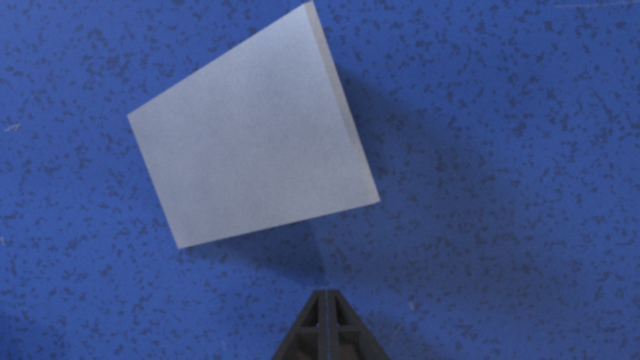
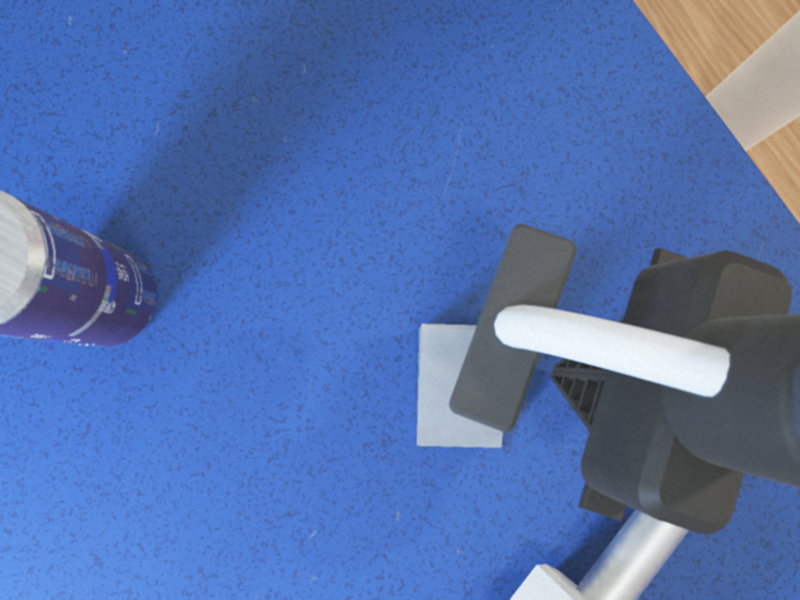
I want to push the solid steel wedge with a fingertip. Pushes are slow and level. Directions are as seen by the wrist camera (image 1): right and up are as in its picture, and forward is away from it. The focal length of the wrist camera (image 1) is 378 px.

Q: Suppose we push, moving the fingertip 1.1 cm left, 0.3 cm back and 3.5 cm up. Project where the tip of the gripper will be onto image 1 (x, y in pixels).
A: (290, 185)

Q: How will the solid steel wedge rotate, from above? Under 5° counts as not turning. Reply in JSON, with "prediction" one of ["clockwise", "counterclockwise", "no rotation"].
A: {"prediction": "no rotation"}

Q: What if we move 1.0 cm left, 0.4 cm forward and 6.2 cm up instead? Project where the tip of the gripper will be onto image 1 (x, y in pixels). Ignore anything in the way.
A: (293, 95)
